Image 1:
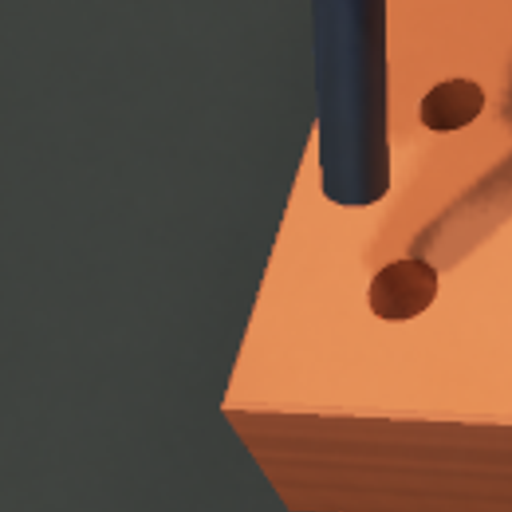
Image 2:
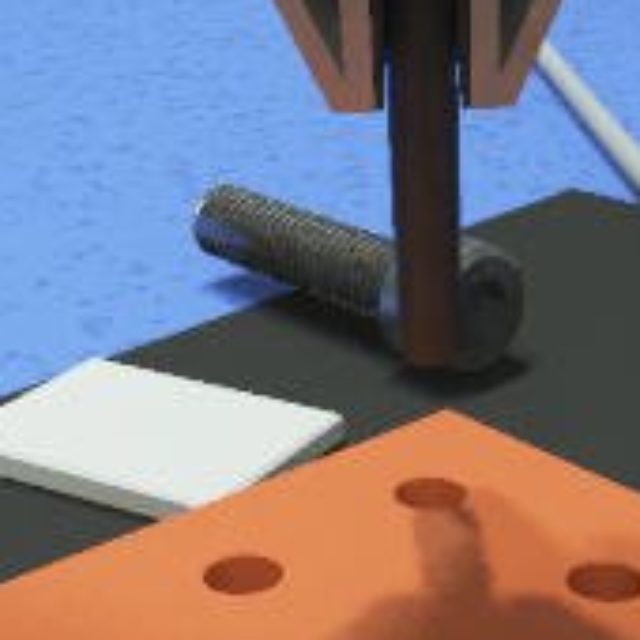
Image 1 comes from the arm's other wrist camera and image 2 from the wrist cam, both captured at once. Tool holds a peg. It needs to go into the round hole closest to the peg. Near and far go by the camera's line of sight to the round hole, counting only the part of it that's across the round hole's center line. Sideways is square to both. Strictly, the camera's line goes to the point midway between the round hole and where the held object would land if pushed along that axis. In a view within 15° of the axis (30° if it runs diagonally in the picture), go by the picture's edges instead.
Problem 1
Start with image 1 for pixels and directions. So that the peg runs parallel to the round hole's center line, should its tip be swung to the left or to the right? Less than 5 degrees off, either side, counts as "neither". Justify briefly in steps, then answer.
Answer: Tip at (355,188)
10 mm back along its center line: (352,97)
If it were straight, that would be at (317,113)
The difference has a component of 38.3 px to the right
At about 12.11 px/mm, that's 38.3 / 12.11 = 3.2 mm
Its top leans asin(3.2 / 10) = 19° that way, so its tip points to the left
=> right
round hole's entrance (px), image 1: (401,288)
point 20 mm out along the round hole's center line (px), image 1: (331,151)
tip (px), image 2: (430,349)
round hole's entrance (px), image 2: (430,491)
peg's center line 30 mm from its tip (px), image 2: (421,68)
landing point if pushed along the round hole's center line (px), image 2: (430,493)
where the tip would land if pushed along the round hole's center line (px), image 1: (405,285)
